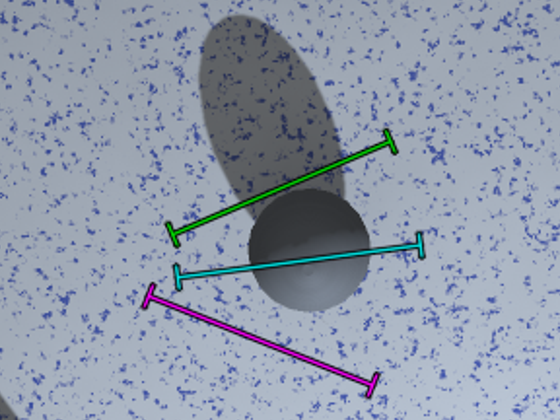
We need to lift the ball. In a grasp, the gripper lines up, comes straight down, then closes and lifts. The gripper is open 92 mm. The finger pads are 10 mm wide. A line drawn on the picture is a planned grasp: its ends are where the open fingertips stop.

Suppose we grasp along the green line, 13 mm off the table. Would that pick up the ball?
No
